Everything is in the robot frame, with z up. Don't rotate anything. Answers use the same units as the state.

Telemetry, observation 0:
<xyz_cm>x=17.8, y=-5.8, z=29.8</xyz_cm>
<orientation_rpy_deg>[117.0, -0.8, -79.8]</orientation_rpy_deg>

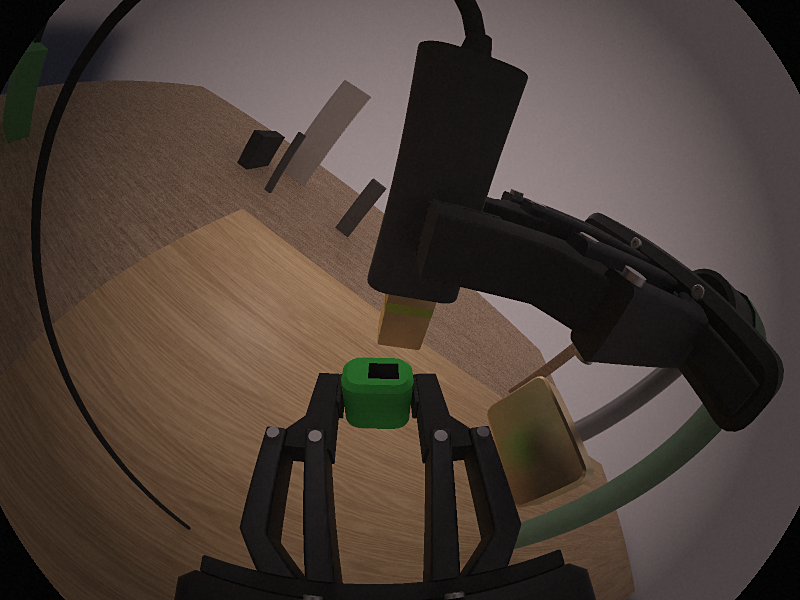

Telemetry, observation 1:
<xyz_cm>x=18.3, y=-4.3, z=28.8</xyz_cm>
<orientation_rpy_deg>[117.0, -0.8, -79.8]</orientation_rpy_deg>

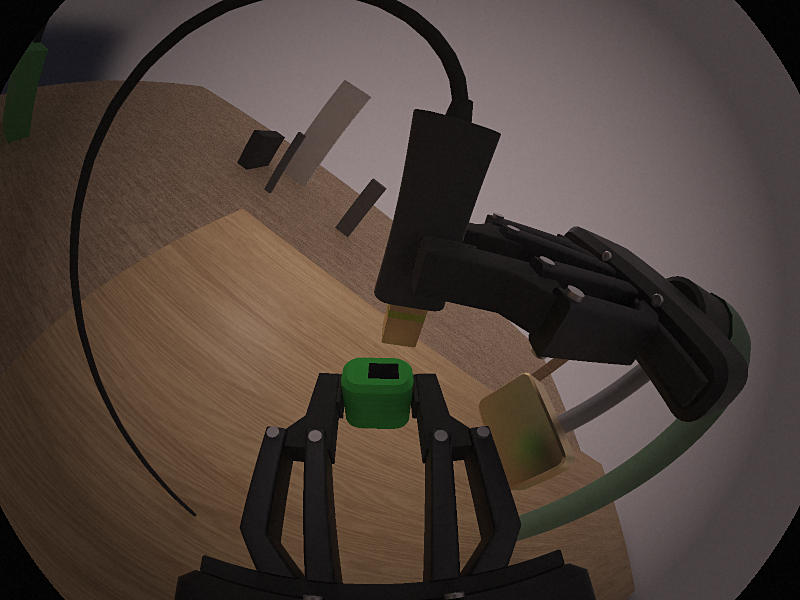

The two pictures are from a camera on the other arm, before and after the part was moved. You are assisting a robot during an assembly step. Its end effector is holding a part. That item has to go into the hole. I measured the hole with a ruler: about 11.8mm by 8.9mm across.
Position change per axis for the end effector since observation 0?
x=0.5, y=1.5, z=-1.0
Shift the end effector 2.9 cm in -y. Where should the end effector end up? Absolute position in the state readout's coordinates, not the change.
x=18.3, y=-7.2, z=28.8
